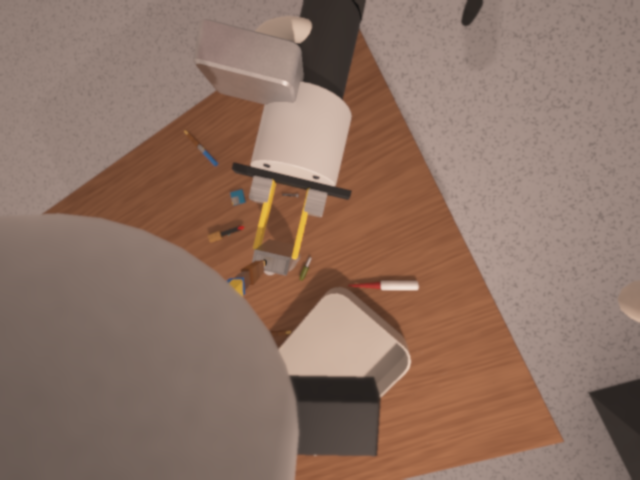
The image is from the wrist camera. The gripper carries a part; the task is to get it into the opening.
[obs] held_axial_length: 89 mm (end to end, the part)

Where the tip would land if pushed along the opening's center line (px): [265, 261]
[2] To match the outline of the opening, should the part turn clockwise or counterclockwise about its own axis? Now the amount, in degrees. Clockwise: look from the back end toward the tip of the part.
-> Unclear from this view: somewhere between 45.0° clockwise and 8.0° clockwise. A closer look or another angle would help.
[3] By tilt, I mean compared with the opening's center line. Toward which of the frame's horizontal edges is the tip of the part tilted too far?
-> Toward the bottom edge
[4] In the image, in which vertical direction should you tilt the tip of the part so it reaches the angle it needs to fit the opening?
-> Up
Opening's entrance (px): [264, 262]
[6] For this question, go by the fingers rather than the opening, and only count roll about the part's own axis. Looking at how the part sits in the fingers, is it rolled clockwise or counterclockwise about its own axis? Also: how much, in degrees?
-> Can't tell exactly from this view: somewhere between 21.0° clockwise and 15.0° counterclockwise. I'd look again from closer, or from another side.
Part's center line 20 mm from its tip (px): [256, 269]
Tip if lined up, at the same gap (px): [262, 264]
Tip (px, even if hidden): [263, 263]
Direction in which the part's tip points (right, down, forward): [-0.02, -0.09, 1.00]
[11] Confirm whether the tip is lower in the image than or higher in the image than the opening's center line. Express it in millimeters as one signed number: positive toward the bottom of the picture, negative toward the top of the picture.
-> -1.2
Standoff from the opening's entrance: 6.6 mm
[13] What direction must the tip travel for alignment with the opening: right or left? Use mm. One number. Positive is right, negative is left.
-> -0.5
